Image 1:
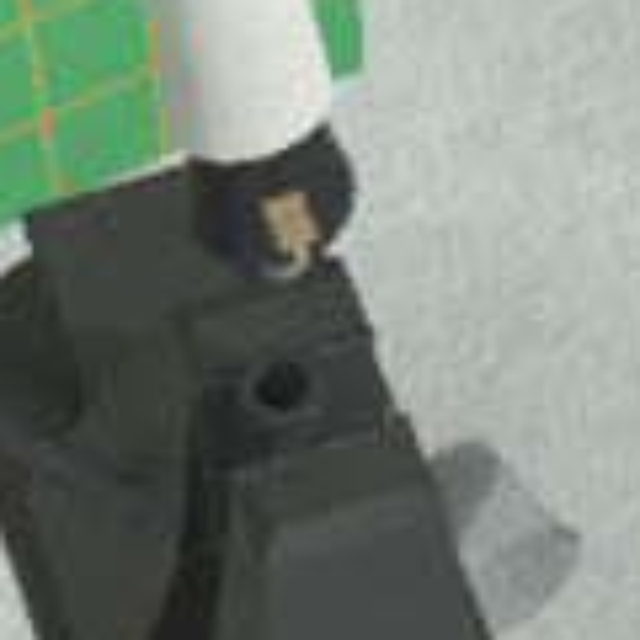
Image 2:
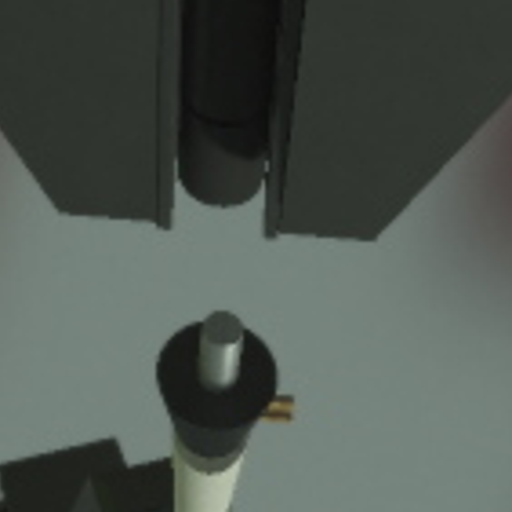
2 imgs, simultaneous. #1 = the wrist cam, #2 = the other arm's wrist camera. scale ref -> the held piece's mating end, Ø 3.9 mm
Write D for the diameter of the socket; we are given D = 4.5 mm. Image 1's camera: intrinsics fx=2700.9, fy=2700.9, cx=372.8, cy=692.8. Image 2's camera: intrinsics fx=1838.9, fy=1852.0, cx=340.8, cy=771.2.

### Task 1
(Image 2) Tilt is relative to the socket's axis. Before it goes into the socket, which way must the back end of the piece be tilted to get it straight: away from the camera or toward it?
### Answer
The back end must be tilted 5° toward the camera.
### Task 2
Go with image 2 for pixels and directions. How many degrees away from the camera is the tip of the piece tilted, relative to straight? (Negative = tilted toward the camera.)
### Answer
-5°
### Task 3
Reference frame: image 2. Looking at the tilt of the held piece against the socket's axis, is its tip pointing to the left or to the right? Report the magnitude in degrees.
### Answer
2 degrees right
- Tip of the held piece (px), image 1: (282, 257)
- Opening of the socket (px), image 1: (280, 384)
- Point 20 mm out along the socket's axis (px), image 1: (276, 250)
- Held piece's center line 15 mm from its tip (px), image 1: (257, 139)
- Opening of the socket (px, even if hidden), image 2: (220, 175)
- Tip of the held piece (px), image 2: (222, 328)
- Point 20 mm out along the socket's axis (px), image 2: (211, 322)
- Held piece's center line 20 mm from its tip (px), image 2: (210, 429)
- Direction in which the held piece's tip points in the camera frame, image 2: [0.13, -0.29, -0.95]
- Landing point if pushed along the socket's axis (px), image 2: (233, 177)
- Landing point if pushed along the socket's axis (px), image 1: (285, 395)
